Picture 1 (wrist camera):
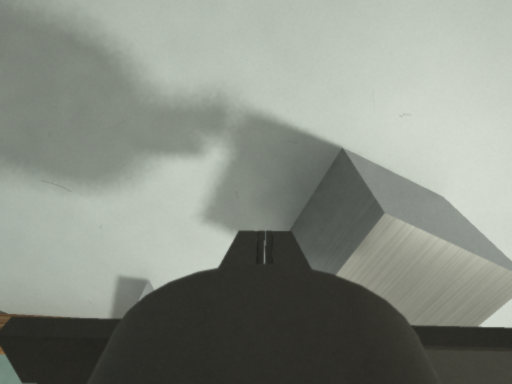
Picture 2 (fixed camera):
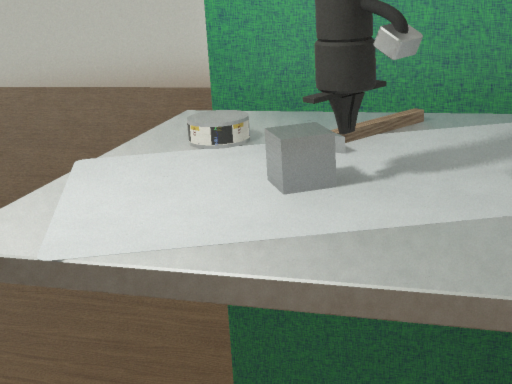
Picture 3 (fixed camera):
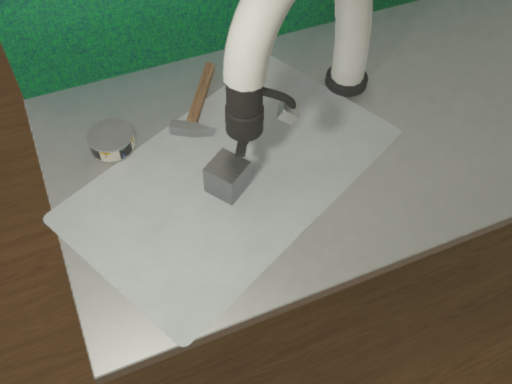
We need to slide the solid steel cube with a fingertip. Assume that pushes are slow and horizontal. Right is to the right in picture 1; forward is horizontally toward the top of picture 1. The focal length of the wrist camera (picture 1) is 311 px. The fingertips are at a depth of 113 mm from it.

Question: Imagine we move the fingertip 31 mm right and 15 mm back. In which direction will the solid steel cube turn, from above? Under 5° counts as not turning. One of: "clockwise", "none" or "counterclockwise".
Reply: none
